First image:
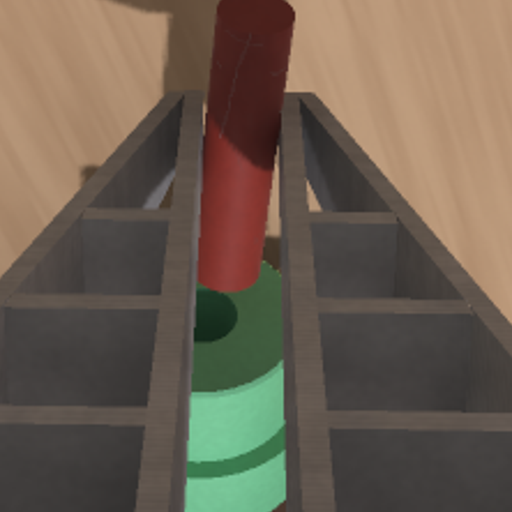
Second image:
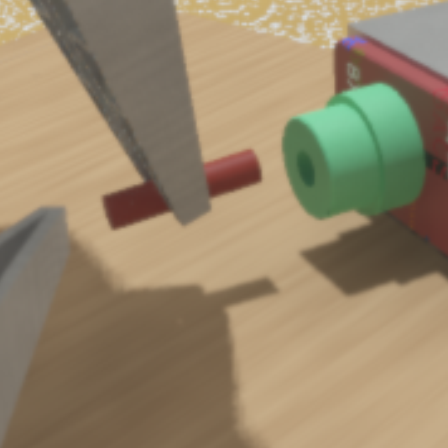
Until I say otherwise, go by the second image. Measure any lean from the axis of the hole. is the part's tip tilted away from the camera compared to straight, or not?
no

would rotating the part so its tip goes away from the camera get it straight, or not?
yes

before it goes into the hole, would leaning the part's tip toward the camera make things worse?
yes

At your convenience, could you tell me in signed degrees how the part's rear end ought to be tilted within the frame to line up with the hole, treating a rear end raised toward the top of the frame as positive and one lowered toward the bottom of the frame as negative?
+1.8°

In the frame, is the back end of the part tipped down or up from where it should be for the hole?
down

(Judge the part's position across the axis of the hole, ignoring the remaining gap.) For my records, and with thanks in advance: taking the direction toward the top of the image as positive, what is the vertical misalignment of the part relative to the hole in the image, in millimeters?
+3 mm

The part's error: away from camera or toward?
Away from the camera.
